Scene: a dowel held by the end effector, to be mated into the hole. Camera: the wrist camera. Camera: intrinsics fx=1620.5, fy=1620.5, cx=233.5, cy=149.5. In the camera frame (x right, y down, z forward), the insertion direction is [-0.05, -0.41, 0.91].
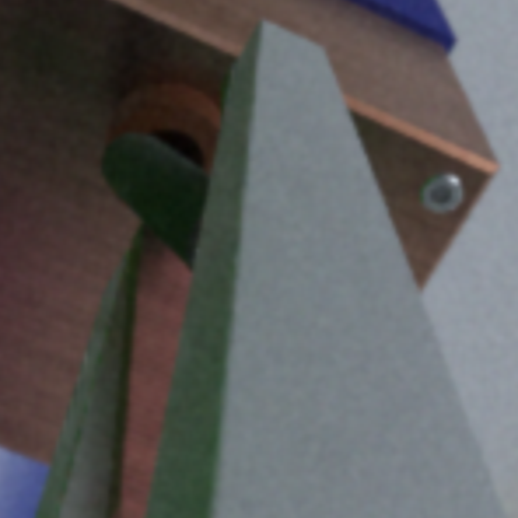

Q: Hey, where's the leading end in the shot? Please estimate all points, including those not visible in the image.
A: (134, 165)
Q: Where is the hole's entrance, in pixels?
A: (167, 163)
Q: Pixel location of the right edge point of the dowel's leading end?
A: (167, 164)
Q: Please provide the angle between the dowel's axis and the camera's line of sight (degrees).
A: 10.4
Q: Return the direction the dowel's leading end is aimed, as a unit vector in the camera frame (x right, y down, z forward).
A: [-0.20, -0.11, 0.97]
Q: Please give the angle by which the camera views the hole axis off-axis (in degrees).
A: 24.9
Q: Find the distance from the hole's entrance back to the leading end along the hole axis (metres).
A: 0.0047
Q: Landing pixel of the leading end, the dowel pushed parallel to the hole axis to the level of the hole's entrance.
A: (134, 147)
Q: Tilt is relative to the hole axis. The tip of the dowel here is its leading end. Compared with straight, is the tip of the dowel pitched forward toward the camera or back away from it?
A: The tip is pitched back away from the camera.
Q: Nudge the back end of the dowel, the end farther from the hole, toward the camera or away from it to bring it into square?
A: Away from it
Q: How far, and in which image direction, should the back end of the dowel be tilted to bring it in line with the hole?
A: 8.5° to the left
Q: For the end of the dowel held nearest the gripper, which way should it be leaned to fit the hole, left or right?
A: left
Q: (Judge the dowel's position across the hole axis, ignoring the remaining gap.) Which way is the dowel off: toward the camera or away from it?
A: Toward the camera, 1.9 mm.
